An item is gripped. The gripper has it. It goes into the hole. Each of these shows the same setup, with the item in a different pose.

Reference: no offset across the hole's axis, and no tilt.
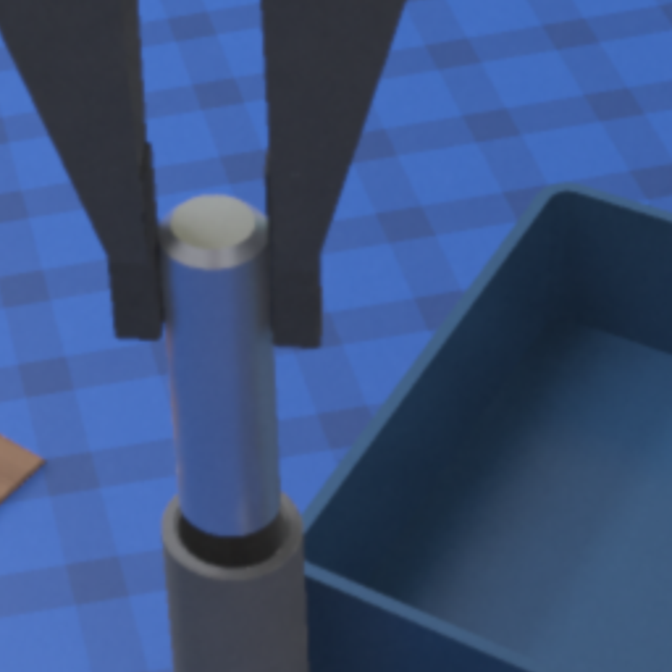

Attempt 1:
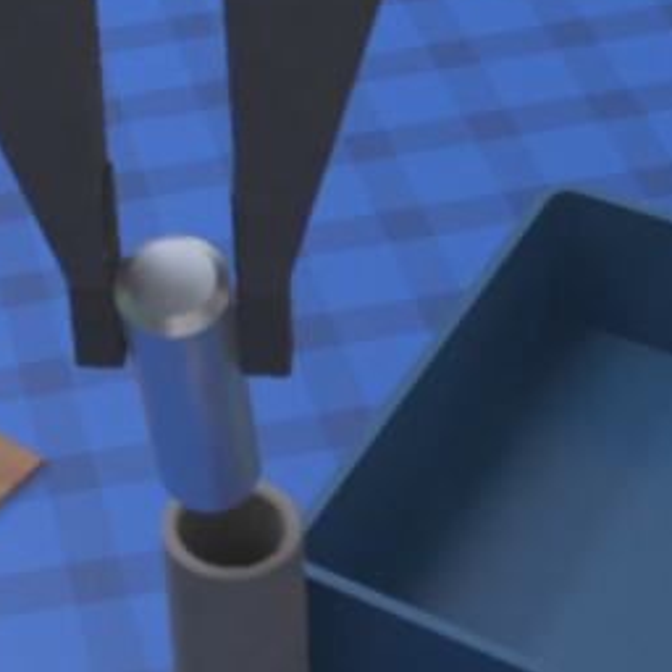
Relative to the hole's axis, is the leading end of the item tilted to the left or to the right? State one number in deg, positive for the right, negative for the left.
3
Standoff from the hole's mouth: 15.6 mm

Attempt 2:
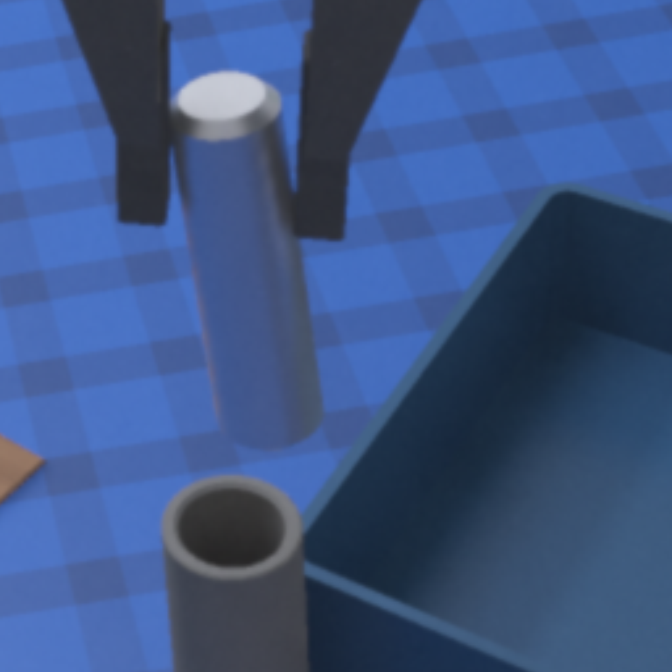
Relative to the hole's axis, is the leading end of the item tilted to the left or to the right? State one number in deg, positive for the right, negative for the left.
5
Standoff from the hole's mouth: 28.3 mm

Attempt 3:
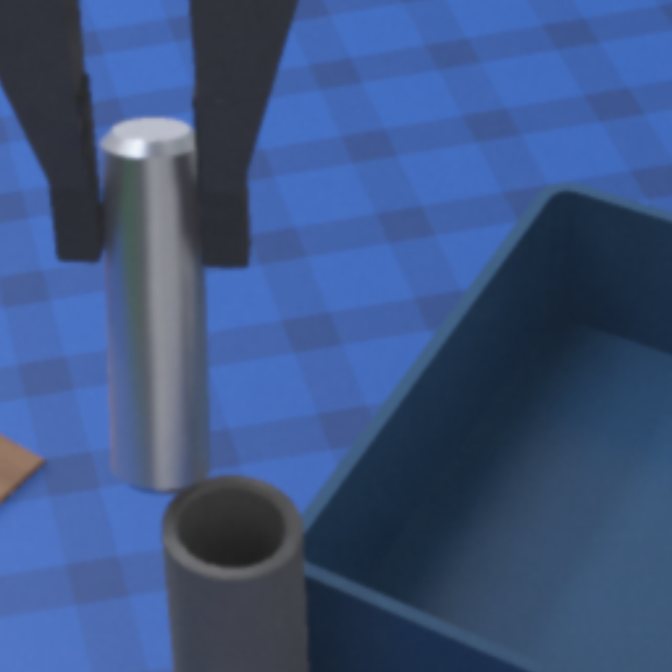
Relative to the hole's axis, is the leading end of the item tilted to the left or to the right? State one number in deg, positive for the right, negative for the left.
-2
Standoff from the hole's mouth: 2.4 mm

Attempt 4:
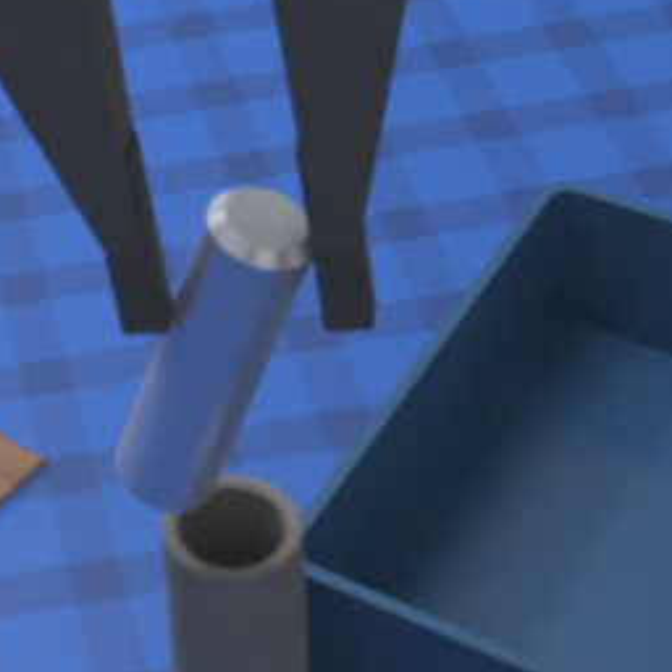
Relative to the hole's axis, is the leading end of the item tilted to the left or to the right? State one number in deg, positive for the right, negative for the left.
-17
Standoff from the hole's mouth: 12.9 mm

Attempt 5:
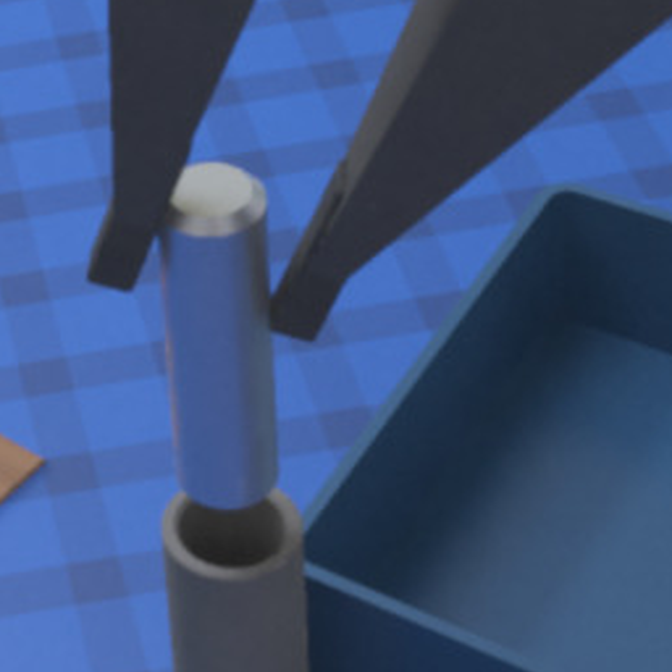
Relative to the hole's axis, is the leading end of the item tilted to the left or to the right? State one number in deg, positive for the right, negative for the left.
0
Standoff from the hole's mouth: 10.6 mm

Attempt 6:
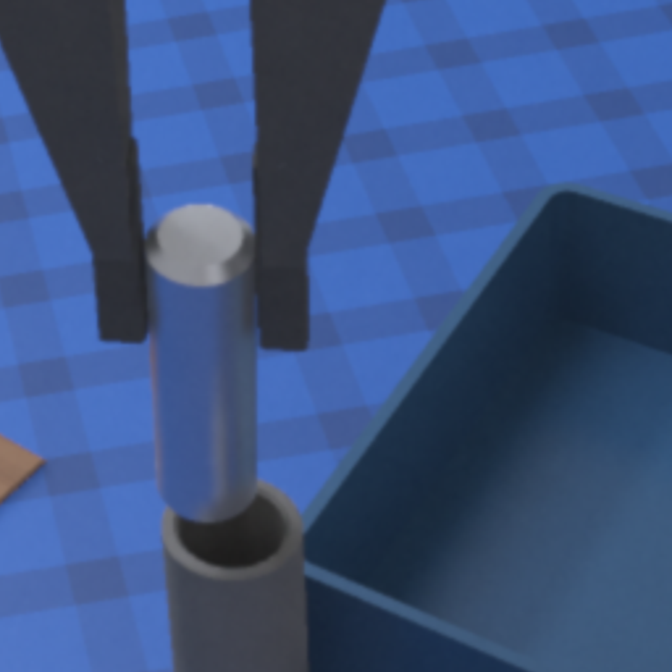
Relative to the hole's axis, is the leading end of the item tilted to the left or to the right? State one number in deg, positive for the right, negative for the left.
-1
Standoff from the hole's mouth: 4.4 mm

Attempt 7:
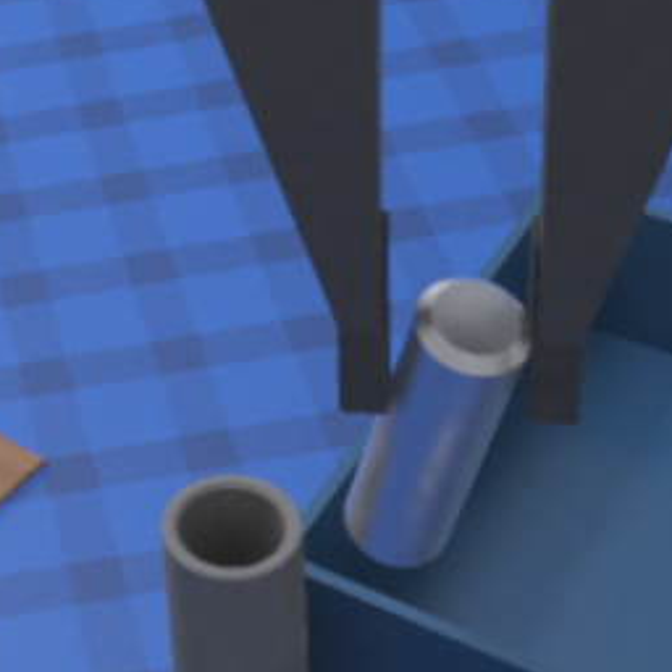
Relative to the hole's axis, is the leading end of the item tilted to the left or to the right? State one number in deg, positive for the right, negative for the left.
-10
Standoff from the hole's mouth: 3.0 mm
